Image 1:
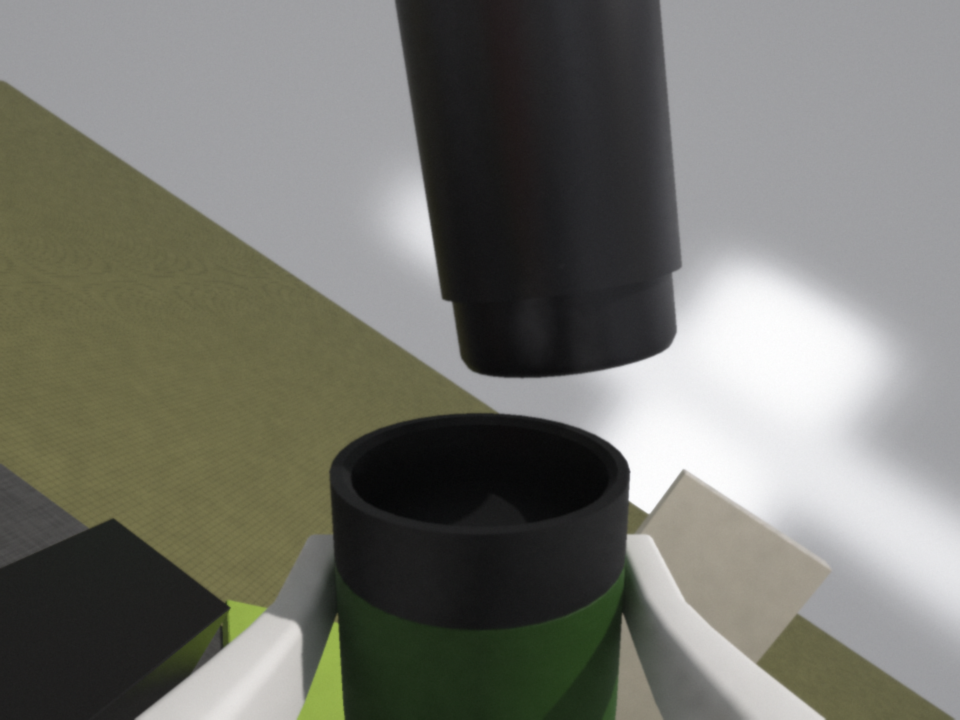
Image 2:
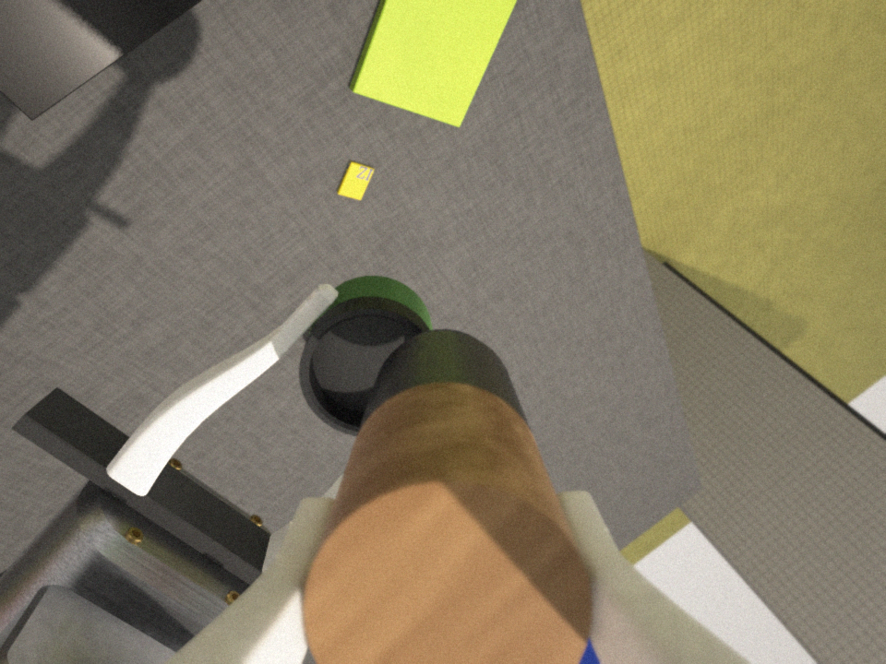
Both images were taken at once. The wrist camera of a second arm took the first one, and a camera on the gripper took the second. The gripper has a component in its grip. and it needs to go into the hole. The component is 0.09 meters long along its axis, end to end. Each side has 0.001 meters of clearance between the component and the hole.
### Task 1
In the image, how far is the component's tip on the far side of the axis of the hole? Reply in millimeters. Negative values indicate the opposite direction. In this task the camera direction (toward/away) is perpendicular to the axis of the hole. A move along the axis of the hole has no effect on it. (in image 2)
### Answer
-0.5
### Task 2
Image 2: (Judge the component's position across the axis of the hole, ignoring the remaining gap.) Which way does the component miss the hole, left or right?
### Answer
right
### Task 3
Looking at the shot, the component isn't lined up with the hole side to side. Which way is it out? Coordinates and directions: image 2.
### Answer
Right
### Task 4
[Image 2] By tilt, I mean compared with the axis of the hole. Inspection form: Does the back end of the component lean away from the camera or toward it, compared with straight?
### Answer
The back end leans 8° toward the camera.
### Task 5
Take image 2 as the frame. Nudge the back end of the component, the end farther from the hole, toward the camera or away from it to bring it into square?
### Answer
Away from it
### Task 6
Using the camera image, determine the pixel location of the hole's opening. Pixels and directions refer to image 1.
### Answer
[479, 461]
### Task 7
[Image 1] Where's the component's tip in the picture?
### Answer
[567, 350]
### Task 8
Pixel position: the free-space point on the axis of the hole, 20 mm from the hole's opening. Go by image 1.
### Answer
[479, 307]
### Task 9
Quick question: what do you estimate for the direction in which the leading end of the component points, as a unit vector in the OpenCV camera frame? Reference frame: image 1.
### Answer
[0.14, 0.97, 0.21]
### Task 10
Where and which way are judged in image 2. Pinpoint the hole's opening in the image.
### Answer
[370, 375]
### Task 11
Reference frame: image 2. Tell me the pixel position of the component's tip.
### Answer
[442, 386]
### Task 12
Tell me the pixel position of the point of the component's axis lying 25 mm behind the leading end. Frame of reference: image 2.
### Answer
[443, 420]
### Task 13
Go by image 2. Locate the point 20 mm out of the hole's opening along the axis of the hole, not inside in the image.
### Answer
[368, 408]
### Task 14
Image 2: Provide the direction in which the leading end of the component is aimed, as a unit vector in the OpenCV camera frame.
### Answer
[-0.01, -0.21, 0.98]
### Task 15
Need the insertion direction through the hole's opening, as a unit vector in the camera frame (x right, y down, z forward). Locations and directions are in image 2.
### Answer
[-0.08, -0.34, 0.94]
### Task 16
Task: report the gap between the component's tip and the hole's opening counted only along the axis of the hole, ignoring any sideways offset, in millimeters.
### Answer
11.2 mm
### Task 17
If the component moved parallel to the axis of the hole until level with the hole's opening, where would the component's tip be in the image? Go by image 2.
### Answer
[439, 369]
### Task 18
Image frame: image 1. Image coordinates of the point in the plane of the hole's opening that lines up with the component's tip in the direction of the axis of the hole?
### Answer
[565, 423]
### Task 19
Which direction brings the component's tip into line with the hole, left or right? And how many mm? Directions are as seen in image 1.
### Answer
left, 11.6 mm
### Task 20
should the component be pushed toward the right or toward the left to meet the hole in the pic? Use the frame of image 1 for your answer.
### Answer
toward the left
